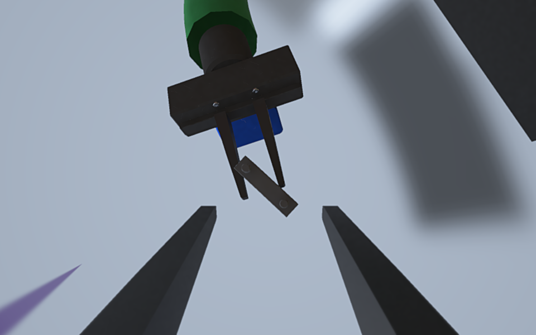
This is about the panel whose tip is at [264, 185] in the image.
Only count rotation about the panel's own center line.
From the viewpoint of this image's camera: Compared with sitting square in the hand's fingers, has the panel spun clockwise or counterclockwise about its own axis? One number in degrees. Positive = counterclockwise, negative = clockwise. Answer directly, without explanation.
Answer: 29
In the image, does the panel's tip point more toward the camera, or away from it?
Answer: toward
